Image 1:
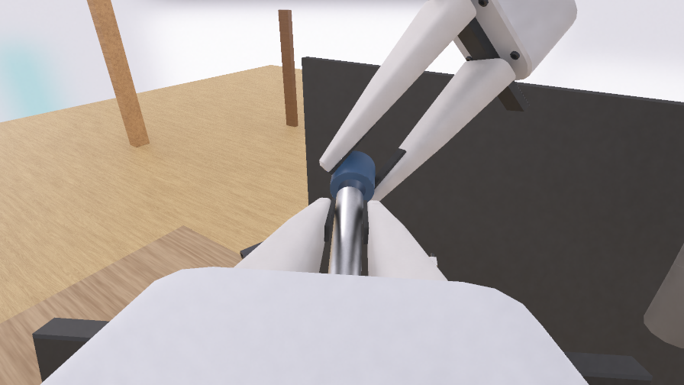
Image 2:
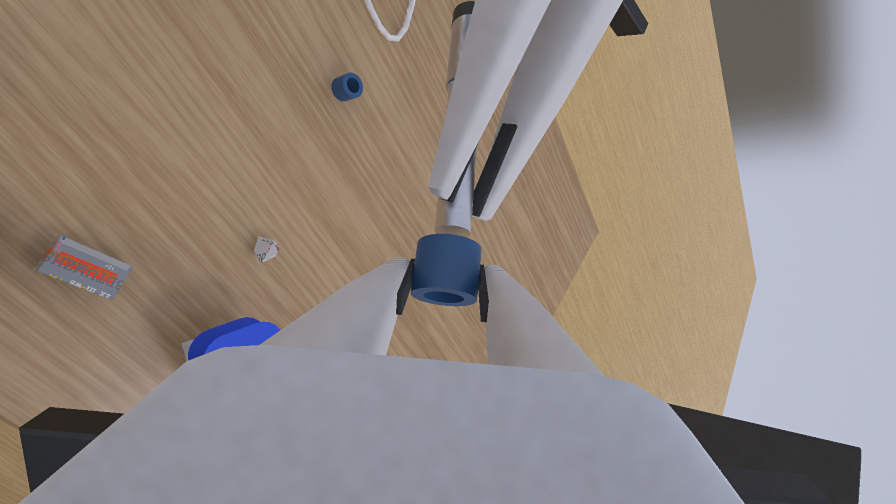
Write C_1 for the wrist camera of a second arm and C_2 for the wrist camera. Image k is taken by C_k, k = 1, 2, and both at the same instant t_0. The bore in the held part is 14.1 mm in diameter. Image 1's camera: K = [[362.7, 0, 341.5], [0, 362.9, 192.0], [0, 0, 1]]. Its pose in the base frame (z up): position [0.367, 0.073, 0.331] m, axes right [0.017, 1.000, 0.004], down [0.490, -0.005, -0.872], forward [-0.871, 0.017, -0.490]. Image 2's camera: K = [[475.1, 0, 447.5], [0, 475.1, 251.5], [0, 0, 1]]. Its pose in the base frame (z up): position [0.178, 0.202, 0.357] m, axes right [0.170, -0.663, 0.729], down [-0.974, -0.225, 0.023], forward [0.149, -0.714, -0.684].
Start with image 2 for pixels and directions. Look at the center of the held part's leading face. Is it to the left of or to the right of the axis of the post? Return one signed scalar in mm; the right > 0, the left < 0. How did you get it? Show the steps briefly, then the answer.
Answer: Leading end at [449, 246], post at [452, 232]
Gap along the axis ≈ 5.5 mm
Pushed straight on, it lands at [450, 231]
Its miss has a component of 1.7 px to the left
Scale that way ≈ 2.77 px/mm
Offset = 1.7 / 2.77 = 0.6 mm
=> -0.6

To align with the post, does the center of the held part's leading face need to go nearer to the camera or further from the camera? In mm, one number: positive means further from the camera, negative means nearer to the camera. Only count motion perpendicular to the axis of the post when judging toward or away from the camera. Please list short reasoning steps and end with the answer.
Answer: Image 2: leading end at [449, 246], post at [452, 232]
Image 1: leading end at [351, 190], post at [349, 197]
Let g be the gap along the axis, d the offset away from image 2's camera, and s the offset to the right in image 2
s ≈ -0.6 mm
In image 2 it looks 4.9 mm out along the axis: 0.93 g + 0.37 d = 4.9
In image 1 it looks 3.6 mm out along the axis: 0.65 g - 0.53 d + 0.54 s = 3.6
Solving: g = 5.5 mm, d = -0.6 mm
=> 0.6

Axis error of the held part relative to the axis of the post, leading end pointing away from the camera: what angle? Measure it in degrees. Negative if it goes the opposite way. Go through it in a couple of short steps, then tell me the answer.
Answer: If it were straight, the held part would be seen about 70° from end-on
It's seen about 69° from end-on
Its tail end leans 70 - 69 = 1° nearer to the camera, so its leading end points further from the camera
=> 1
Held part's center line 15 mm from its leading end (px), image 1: [353, 172]
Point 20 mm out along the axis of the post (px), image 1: [351, 173]
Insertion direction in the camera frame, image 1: [-0.06, 0.64, -0.77]
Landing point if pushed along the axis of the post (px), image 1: [351, 197]
